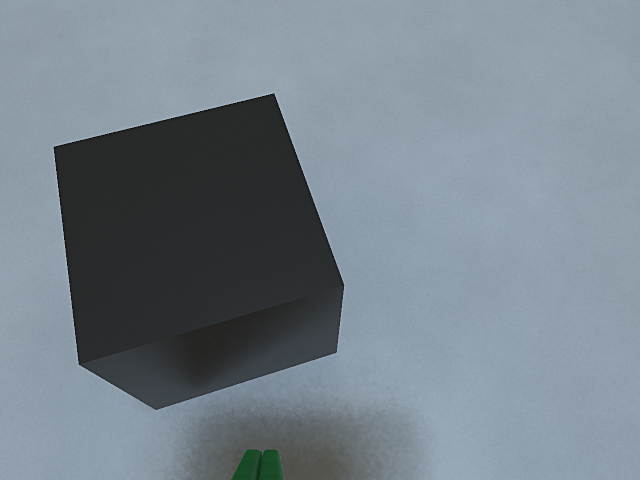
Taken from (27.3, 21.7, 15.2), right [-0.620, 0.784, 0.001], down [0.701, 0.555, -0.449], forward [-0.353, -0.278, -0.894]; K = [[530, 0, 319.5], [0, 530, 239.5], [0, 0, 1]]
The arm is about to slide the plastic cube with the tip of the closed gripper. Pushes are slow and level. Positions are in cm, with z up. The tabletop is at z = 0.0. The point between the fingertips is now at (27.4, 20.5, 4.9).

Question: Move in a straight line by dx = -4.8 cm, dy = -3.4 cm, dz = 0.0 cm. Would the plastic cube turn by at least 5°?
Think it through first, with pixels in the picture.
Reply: The push goes from (263, 469) to (290, 192).
In the picture, it goes mostly up.
The center of mass is at (211, 261). Projected to the push's height, it's at (193, 220).
The push's line passes right of the center of mass.
Pushing up, right of the center of mass, turns it counterclockwise.
Answer: Yes.
